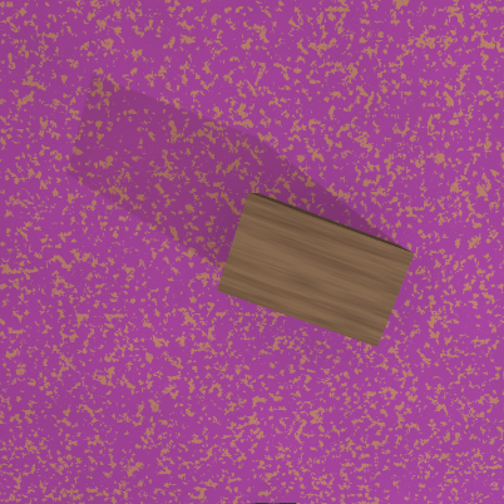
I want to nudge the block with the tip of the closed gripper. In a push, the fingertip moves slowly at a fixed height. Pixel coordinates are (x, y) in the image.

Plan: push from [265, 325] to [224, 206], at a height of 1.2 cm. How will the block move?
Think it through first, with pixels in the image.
In the image, it goes mostly up.
The center of mass is at [315, 266].
The push's line passes left of the center of mass.
Pushing up, left of the center of mass, turns it clockwise.
Answer: It slides, and turns clockwise by about 40° (seen from above).
